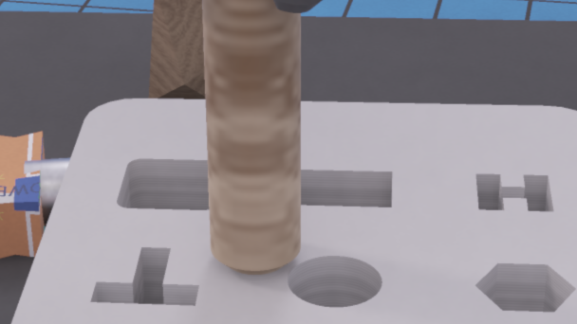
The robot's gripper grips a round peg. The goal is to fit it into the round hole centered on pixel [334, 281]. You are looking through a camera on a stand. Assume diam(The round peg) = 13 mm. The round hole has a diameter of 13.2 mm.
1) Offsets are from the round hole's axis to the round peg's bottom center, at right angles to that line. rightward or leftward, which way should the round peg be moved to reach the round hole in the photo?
rightward
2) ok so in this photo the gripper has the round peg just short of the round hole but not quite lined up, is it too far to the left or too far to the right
too far to the left
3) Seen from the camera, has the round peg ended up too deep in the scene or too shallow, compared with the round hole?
Too deep
